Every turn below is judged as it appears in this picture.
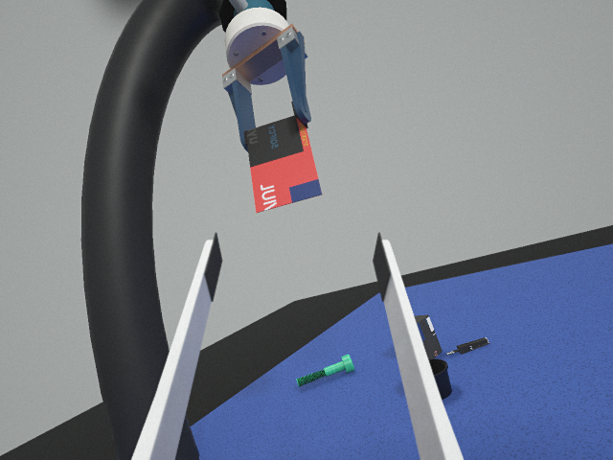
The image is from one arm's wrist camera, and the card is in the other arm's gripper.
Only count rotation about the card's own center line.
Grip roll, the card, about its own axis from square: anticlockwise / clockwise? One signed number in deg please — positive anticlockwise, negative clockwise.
-18
